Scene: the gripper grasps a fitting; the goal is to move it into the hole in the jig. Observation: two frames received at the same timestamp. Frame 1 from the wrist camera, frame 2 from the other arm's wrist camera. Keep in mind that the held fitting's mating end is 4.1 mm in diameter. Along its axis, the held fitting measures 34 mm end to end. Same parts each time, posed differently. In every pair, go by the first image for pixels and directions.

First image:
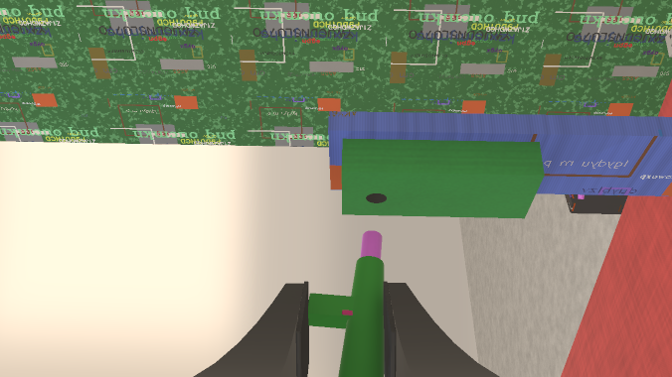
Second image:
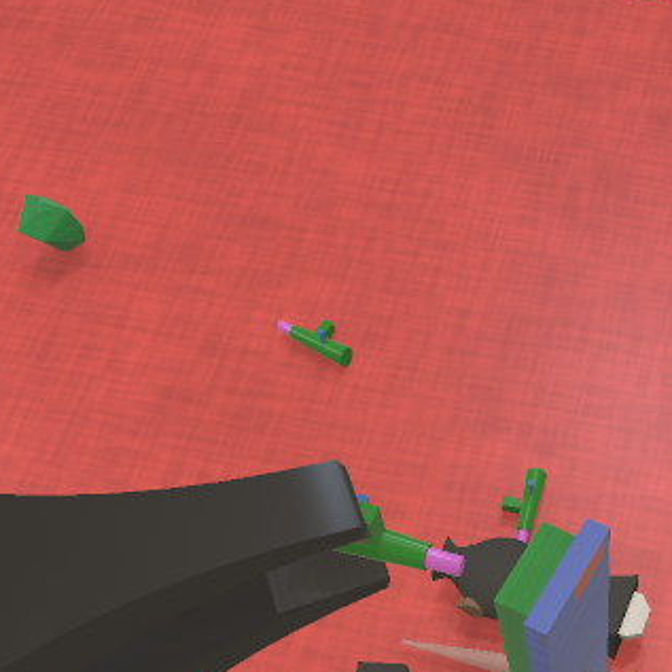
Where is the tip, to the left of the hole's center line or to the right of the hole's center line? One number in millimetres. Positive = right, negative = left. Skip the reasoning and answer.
-1

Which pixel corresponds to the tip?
x=372, y=236

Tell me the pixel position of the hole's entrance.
x=376, y=198

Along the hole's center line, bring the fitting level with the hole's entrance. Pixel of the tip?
x=372, y=187

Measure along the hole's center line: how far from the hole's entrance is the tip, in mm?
12 mm

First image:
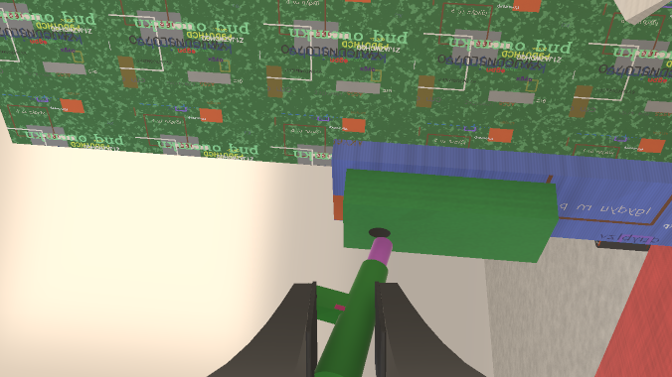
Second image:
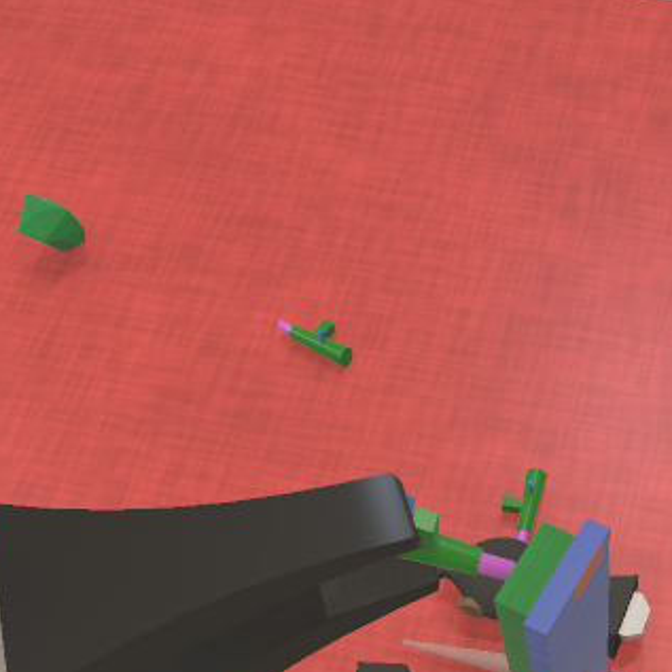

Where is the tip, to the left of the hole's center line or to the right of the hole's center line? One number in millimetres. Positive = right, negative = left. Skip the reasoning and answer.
1

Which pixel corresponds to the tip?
x=383, y=243

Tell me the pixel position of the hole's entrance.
x=379, y=232

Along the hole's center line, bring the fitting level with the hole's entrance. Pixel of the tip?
x=384, y=232

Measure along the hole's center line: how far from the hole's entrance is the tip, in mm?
3 mm

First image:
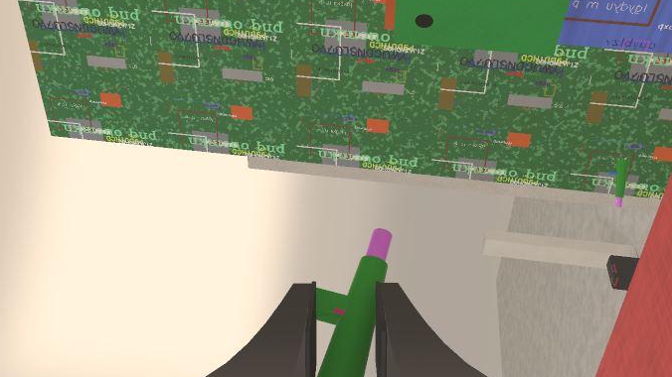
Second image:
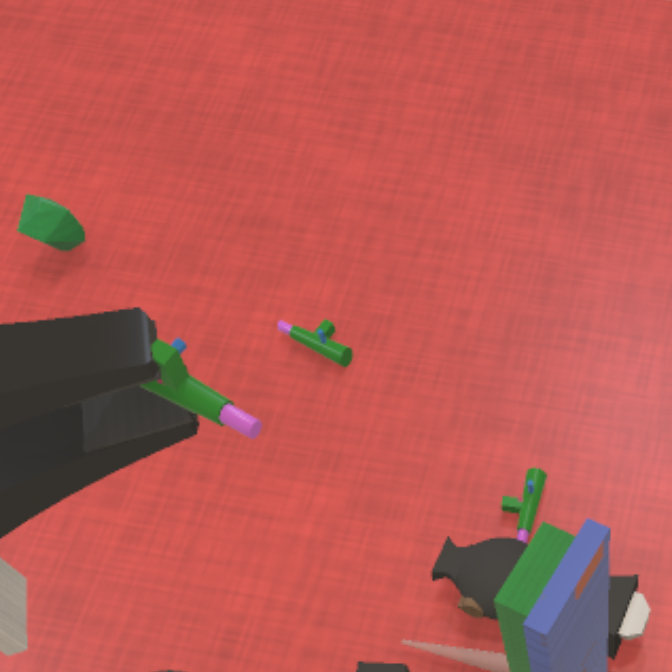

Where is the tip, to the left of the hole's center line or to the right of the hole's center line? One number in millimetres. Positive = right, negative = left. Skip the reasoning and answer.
-4

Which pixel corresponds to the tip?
x=382, y=233

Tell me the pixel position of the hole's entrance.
x=424, y=21

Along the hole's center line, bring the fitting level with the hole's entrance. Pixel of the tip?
x=407, y=24

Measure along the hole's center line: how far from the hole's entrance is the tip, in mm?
63 mm

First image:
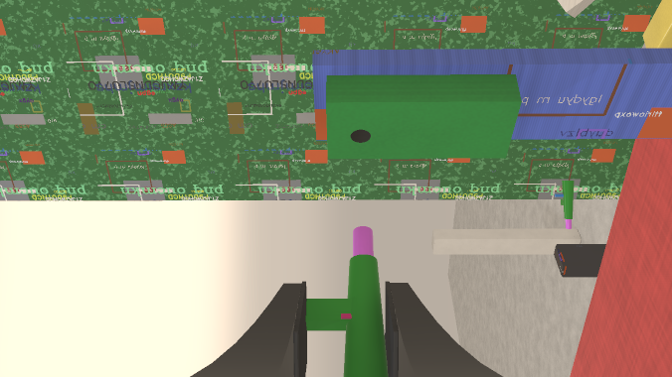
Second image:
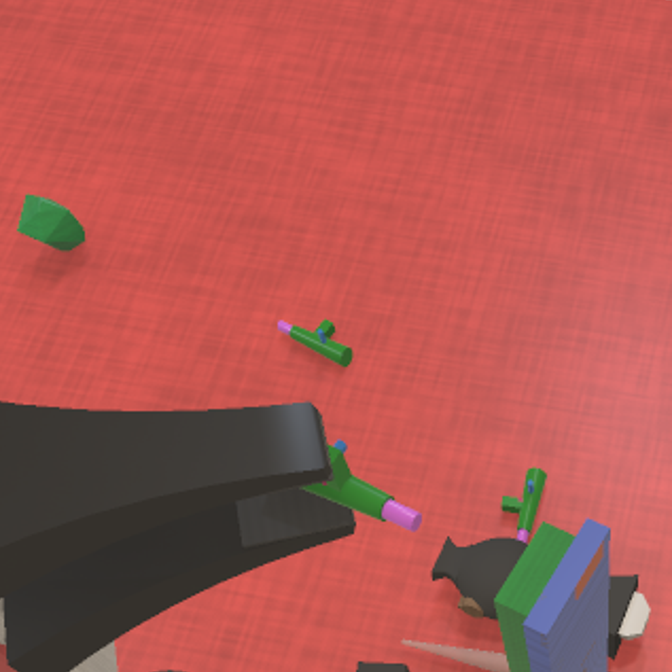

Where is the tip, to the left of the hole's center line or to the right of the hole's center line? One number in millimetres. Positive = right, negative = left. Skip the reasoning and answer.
0

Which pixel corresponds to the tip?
x=362, y=231

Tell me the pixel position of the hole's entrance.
x=360, y=136

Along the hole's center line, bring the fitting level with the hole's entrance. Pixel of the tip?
x=360, y=136

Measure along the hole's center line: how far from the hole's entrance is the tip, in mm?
25 mm

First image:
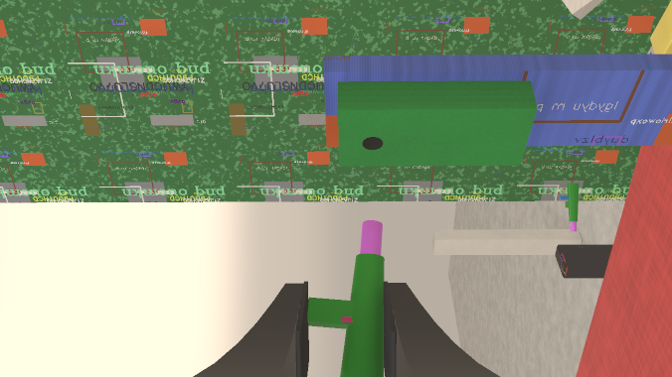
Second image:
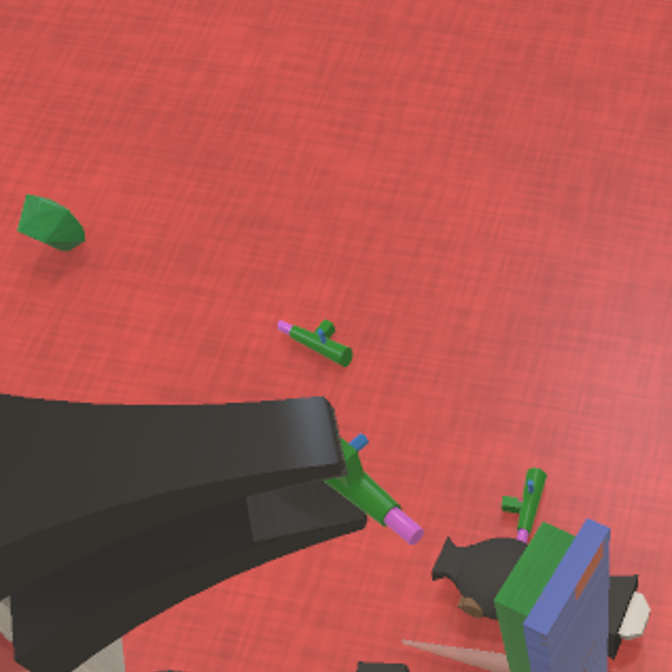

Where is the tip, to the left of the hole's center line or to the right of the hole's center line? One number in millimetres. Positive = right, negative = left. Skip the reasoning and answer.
-1

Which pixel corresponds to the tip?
x=372, y=223

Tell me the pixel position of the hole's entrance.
x=372, y=143

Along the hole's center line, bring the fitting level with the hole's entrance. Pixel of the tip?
x=369, y=134

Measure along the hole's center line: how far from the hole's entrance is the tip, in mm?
23 mm

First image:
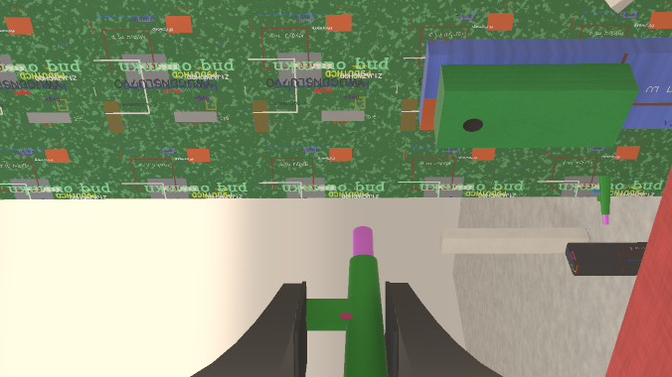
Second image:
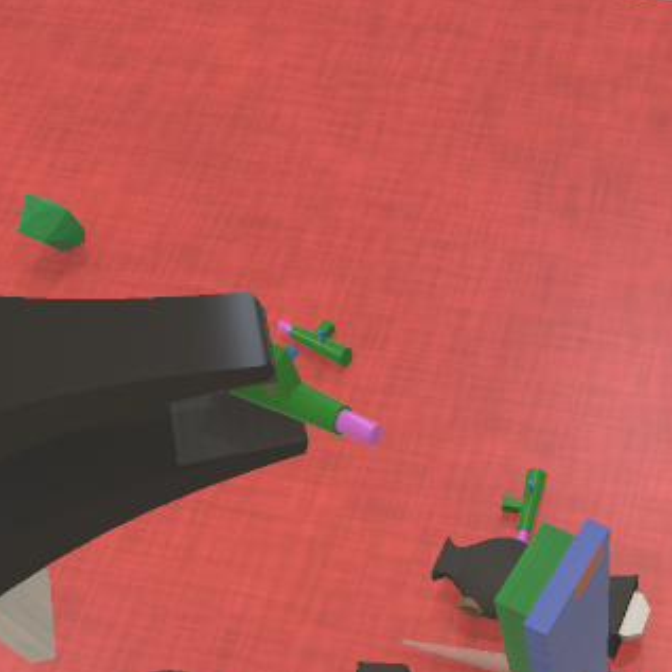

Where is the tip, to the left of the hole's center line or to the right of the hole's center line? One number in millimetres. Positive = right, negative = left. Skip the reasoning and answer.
-25

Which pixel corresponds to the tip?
x=362, y=231

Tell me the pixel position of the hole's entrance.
x=472, y=125

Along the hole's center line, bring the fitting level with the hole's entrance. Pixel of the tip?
x=360, y=126

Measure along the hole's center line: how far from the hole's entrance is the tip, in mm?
28 mm
